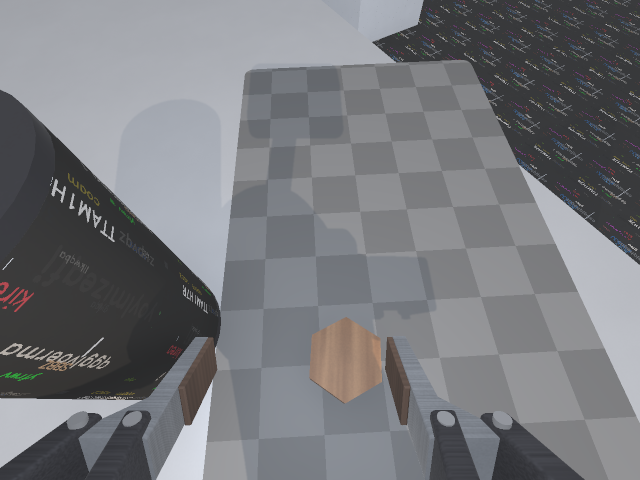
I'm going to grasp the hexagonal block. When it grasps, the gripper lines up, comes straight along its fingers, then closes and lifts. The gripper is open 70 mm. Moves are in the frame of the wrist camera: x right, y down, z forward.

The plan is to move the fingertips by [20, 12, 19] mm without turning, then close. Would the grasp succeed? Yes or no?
Yes
